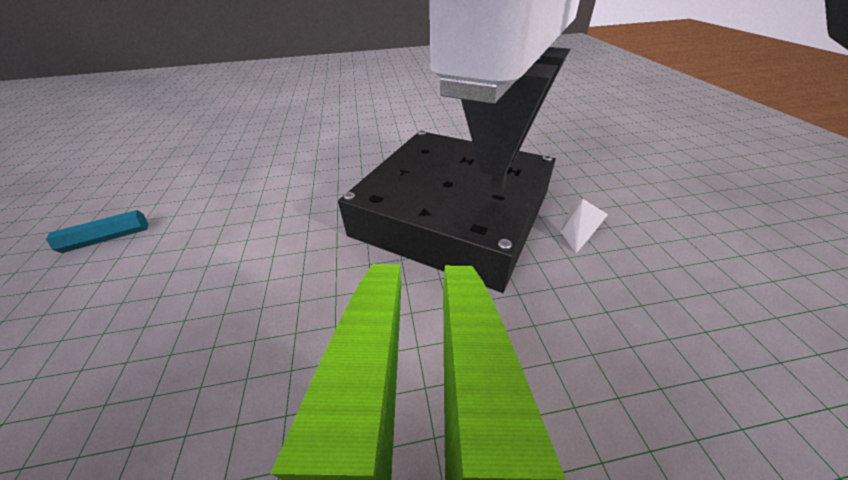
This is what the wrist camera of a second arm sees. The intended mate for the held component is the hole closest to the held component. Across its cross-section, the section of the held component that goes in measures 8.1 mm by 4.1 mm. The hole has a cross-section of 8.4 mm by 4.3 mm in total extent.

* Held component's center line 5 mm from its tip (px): [498, 183]
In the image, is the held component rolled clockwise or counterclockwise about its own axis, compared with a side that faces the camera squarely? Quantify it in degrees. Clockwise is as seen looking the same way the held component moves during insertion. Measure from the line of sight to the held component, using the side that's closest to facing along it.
Can't tell exactly from this view: somewhere between 29° clockwise and 1° counterclockwise. I'd look again from closer, or from another side.
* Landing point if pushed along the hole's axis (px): [495, 199]
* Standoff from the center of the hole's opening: 7 mm
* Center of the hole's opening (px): [498, 197]
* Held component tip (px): [497, 189]
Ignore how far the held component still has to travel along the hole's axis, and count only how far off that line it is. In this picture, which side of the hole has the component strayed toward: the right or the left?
It has strayed toward the left.
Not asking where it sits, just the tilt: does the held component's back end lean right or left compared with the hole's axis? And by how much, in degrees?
Left, 1°
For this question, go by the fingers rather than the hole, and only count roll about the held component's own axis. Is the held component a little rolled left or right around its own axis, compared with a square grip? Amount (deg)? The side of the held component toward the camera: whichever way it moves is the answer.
Unclear from this view: somewhere between 3° left and 27° right. I'd look again from closer, or from another side.
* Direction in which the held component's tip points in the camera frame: [0.07, 0.71, 0.70]
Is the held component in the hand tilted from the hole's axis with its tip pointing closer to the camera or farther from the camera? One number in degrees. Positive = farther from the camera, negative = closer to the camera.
2
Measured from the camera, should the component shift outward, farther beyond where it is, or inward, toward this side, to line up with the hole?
Outward
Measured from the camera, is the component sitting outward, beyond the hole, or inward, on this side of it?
Inward
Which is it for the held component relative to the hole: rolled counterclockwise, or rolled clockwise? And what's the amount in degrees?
Unclear from this view: somewhere between 3° clockwise and 28° counterclockwise. A closer look or another angle would help.
